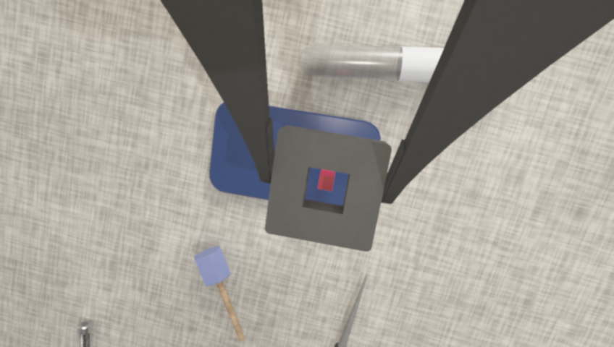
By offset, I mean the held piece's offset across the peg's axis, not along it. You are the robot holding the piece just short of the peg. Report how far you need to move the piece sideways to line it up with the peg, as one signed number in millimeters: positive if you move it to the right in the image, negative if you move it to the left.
-0.6 mm

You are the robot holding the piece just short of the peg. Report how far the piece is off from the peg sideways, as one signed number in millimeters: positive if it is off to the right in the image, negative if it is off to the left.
+0.6 mm

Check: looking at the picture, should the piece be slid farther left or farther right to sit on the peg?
Farther left

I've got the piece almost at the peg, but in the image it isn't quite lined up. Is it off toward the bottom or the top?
top
